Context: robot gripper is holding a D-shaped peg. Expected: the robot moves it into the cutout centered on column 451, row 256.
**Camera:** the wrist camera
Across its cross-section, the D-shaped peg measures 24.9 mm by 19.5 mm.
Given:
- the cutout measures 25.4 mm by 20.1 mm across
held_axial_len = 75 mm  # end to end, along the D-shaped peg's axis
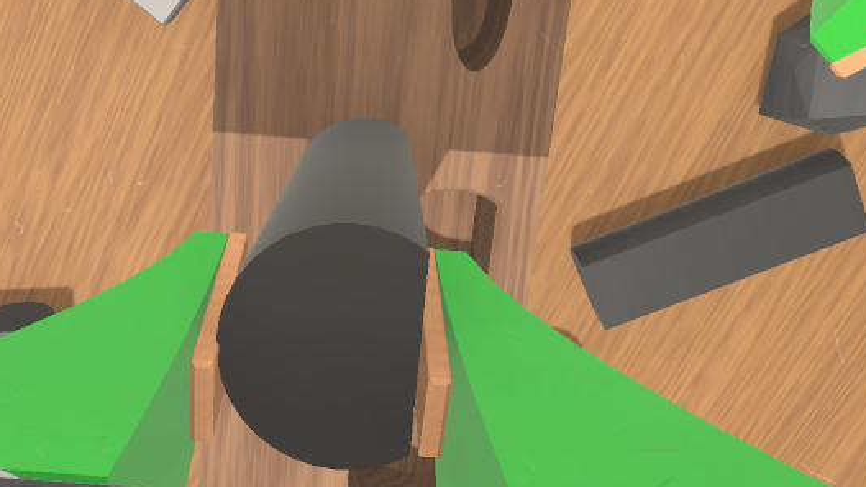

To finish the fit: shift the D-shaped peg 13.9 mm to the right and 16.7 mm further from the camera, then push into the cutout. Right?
No. Tilt the D-shaped peg's back end 6.1 degrees further from the camera, pivoting on its tip. Then make that move, and slide it straight in.
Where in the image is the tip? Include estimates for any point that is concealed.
(363, 185)
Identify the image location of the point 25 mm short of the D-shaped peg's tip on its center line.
(359, 220)
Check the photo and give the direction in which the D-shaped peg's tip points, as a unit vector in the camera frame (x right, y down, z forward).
[0.04, -0.16, 0.99]
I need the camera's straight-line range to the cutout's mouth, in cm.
16.4 cm
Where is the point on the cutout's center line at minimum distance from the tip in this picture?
(452, 259)
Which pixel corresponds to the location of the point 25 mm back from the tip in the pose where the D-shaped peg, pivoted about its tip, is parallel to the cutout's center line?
(364, 236)
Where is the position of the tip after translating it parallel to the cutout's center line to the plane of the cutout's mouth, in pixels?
(363, 183)
